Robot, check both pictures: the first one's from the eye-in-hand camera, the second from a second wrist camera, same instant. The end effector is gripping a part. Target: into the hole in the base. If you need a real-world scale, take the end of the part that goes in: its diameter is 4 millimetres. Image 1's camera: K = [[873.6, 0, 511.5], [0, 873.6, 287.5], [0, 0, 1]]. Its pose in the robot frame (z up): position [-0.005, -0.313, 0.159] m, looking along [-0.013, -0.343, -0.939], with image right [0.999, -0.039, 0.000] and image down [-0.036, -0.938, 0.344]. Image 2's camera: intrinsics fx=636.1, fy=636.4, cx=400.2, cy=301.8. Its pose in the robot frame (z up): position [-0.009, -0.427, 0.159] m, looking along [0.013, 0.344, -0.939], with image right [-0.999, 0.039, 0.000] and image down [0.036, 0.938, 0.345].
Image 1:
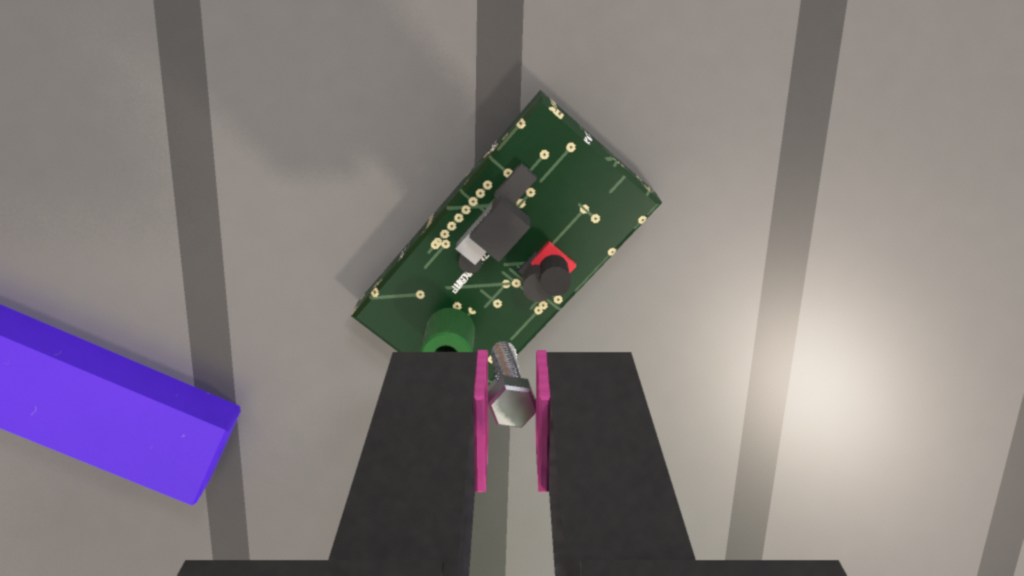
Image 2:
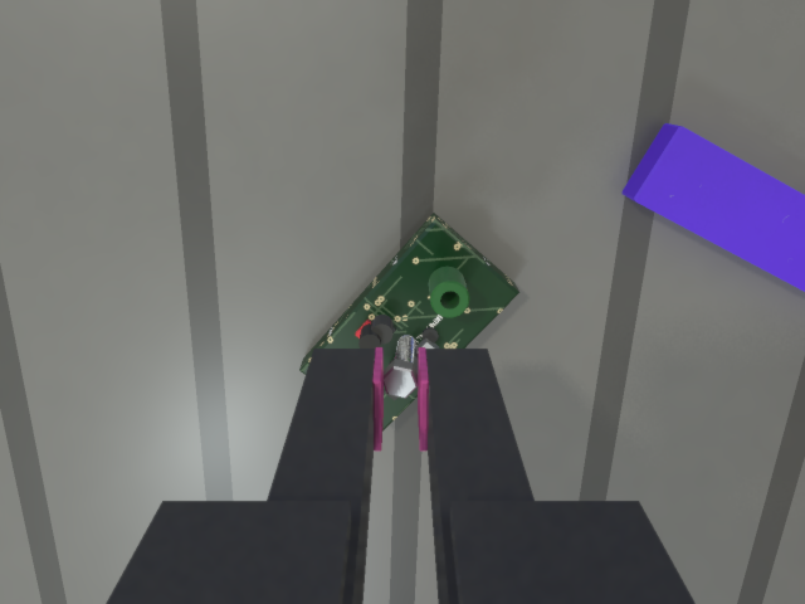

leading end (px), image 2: (407, 342)
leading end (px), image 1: (503, 351)

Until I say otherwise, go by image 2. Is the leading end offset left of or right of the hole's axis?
left

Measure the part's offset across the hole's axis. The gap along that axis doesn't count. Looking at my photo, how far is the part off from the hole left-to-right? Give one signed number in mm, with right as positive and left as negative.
-11 mm
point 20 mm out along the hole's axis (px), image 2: (457, 334)
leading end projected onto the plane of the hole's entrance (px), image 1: (503, 325)

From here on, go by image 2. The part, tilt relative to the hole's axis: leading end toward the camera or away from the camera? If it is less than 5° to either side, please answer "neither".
neither
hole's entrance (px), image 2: (450, 300)
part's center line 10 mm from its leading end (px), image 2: (403, 362)
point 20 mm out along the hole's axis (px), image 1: (436, 412)

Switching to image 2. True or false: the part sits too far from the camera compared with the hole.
True

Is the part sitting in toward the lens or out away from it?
out
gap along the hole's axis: 11 mm

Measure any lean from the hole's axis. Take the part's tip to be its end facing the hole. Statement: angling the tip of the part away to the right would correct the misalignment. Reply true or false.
false
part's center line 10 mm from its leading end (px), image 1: (508, 379)
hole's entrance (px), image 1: (446, 357)
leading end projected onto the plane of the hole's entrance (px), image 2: (406, 323)

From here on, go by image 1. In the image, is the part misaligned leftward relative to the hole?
No

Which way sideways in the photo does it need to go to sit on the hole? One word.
left
